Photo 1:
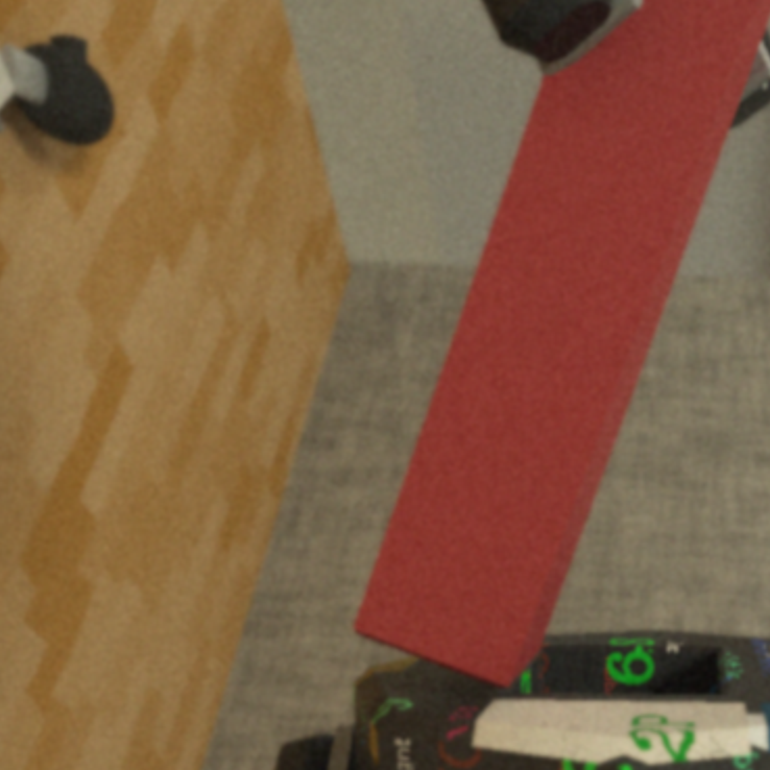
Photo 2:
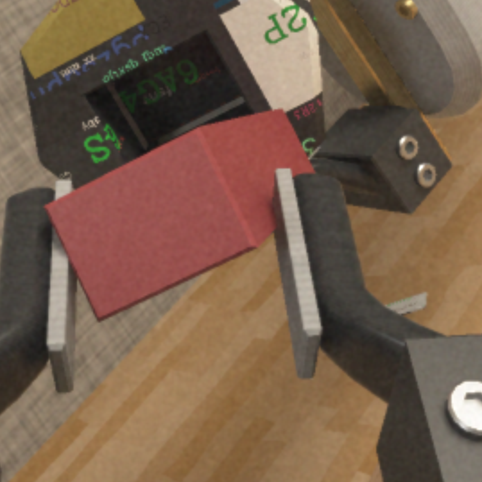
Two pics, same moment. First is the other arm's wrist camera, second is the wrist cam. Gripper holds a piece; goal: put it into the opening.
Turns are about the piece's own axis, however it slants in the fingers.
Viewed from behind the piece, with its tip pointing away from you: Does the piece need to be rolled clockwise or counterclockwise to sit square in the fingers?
Clockwise
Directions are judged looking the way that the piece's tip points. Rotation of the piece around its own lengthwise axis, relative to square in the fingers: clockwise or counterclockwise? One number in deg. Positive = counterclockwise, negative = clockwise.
24
